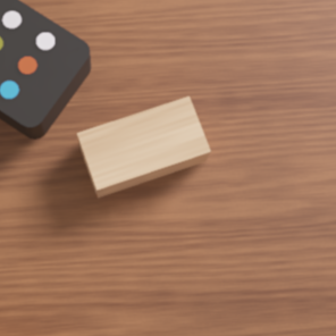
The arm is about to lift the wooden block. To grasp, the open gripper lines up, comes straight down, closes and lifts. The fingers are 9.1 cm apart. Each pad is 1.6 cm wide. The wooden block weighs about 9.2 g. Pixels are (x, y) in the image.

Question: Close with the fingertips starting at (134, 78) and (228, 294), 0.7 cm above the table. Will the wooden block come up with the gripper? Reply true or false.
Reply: true
